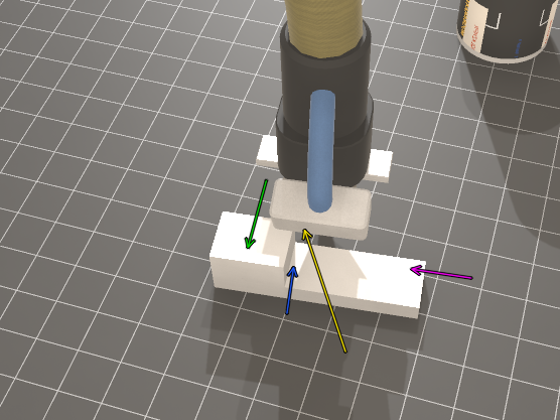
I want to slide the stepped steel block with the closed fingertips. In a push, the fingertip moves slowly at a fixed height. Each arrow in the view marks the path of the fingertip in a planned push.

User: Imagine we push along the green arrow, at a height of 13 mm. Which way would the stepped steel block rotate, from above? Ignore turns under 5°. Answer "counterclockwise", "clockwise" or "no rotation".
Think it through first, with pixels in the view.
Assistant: The push goes from [266, 180] to [248, 247].
In the view, it goes mostly down.
The center of mass is at [294, 264].
The push's line passes left of the center of mass.
Pushing down, left of the center of mass, turns it counterclockwise.
Answer: counterclockwise
